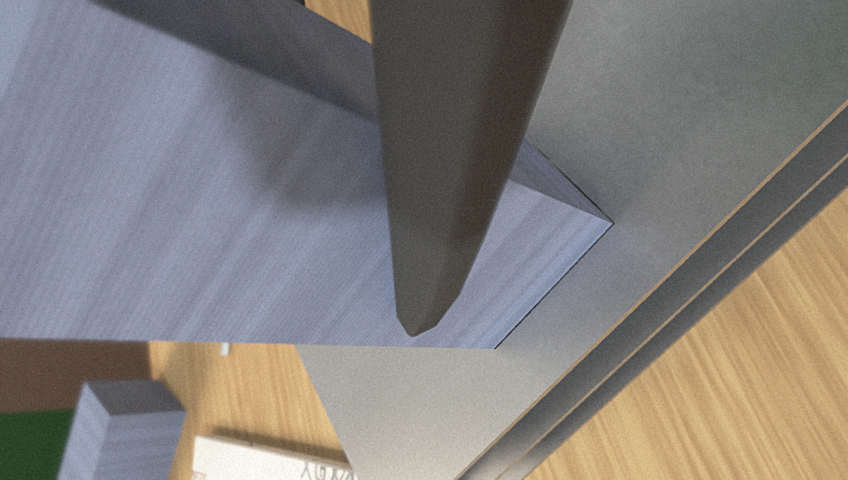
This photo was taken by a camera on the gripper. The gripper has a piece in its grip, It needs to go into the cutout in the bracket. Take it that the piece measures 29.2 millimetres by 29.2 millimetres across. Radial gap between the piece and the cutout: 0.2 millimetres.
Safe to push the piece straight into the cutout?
Yes. It's lined up and straight, so slide it straight in.
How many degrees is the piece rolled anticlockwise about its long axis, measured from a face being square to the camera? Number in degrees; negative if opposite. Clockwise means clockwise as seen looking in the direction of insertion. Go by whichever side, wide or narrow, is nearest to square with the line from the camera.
-28
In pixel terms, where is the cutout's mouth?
[500, 230]
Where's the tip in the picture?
[499, 230]
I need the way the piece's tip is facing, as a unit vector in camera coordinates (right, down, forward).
[0.65, 0.15, 0.74]
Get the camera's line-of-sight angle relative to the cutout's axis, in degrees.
35°
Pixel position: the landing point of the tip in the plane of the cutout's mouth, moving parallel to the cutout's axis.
[500, 230]
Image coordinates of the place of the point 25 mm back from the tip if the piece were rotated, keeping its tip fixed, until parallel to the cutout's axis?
[404, 202]
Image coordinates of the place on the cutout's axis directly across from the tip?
[499, 230]
